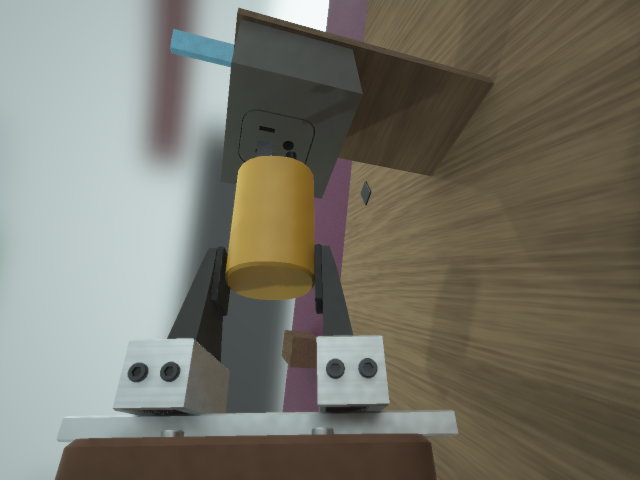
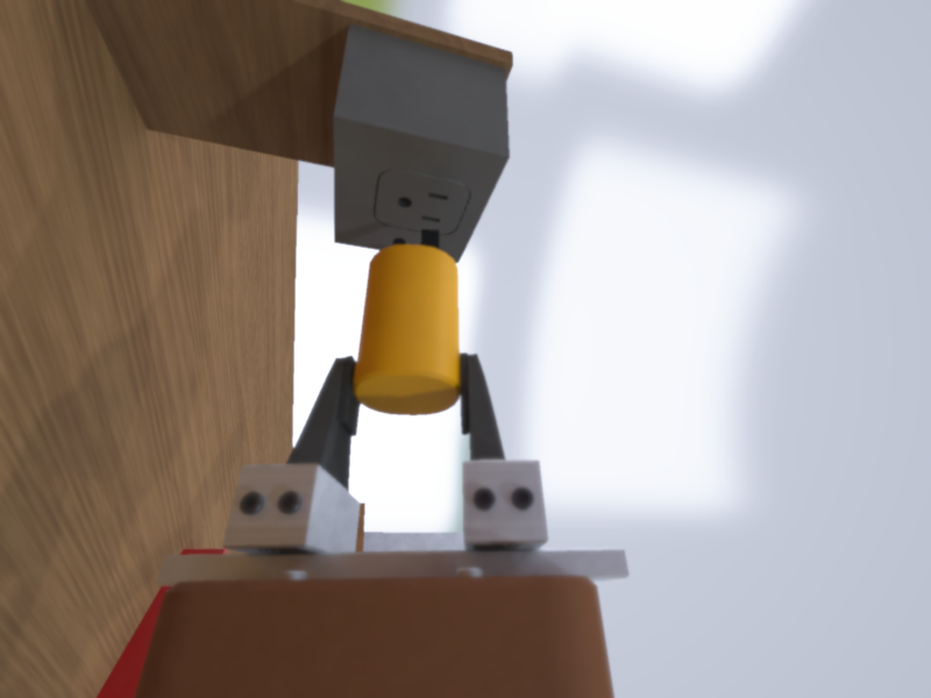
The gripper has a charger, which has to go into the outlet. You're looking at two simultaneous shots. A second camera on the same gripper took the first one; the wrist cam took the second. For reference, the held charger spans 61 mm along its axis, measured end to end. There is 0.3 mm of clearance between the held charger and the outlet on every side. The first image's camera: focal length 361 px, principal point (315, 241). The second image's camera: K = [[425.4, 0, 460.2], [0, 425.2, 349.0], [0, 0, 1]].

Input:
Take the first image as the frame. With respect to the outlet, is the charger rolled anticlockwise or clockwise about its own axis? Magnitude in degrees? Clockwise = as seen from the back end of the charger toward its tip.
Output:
10° anticlockwise
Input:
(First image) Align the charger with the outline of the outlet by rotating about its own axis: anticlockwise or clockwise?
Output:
clockwise
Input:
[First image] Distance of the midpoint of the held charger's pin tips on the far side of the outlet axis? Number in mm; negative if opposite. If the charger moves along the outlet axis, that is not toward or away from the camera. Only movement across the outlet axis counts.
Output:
-4.3
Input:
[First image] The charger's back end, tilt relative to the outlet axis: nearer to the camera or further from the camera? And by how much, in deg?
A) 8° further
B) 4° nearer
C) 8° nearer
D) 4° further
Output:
A
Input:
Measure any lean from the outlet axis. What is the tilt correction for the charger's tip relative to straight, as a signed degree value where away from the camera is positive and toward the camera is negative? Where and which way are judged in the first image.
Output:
+8°
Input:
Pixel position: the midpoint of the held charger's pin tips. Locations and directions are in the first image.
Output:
(277, 153)
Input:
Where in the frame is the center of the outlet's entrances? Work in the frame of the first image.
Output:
(275, 143)
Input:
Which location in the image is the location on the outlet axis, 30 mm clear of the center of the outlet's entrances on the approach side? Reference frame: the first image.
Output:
(273, 187)
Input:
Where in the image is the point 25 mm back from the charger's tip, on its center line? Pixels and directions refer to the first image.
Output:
(275, 200)
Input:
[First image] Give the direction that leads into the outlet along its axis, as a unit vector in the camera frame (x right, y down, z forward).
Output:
[-0.04, -0.78, 0.63]
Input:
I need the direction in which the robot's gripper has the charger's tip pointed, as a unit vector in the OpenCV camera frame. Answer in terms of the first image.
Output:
[-0.01, -0.86, 0.51]
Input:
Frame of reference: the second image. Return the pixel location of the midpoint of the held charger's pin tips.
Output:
(415, 242)
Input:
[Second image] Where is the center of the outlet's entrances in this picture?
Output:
(420, 205)
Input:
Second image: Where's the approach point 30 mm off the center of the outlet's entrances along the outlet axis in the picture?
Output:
(416, 276)
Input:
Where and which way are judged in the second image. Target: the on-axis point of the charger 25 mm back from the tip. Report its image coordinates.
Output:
(412, 297)
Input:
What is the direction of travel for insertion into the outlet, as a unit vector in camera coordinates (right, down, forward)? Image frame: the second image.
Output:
[0.01, -0.93, 0.38]
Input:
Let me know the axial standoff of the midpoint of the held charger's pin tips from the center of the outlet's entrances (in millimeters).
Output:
13.2
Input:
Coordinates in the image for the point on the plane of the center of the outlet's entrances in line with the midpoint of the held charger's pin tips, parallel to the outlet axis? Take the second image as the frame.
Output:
(417, 213)
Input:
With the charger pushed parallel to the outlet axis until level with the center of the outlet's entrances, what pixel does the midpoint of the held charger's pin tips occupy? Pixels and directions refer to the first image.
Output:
(278, 135)
